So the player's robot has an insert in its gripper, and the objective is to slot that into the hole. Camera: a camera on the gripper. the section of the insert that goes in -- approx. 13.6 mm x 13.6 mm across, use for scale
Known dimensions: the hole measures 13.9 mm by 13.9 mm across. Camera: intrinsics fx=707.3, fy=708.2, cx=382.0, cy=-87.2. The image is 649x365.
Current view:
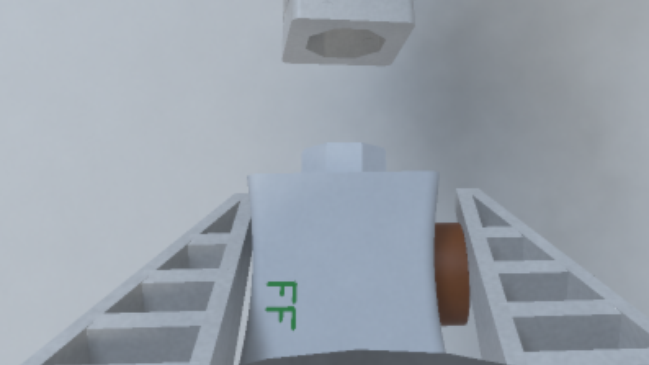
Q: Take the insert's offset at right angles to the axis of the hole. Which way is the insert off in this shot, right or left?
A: It's off to the left.

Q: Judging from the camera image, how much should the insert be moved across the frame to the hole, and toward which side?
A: 0.6 mm toward the right
